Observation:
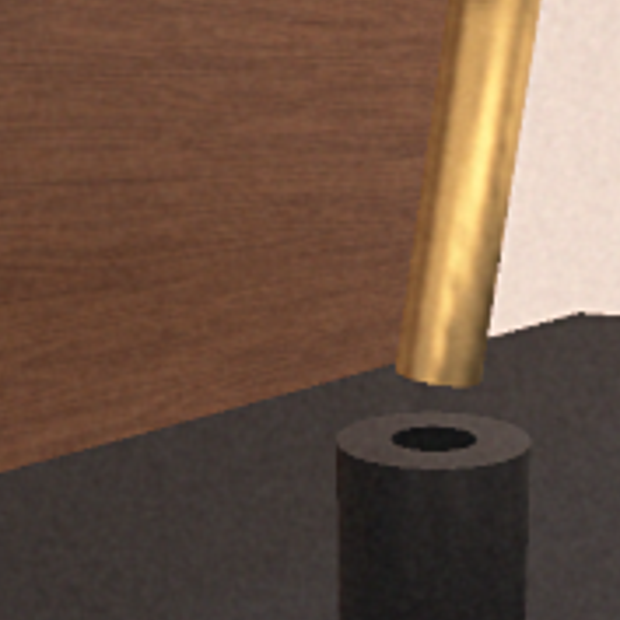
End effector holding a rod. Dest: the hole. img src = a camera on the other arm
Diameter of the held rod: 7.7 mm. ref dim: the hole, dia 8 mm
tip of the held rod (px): (437, 375)
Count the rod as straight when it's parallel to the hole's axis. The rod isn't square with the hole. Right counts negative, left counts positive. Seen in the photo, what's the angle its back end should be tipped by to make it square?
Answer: 8°
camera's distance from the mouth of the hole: 12.0 cm
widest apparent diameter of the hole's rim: 87 px
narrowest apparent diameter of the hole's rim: 25 px
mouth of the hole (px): (433, 438)
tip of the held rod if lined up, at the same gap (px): (434, 371)
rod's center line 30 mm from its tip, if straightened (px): (441, 23)
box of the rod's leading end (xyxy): [395, 364, 480, 386]
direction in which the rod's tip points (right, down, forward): [-0.14, 0.96, 0.23]
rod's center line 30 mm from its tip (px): (490, 27)
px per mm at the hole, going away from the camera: 3.2
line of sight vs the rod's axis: 78°
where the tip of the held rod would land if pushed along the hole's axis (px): (437, 443)
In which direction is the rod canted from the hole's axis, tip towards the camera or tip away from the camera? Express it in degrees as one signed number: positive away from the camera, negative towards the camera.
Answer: -2
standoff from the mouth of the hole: 6.3 mm
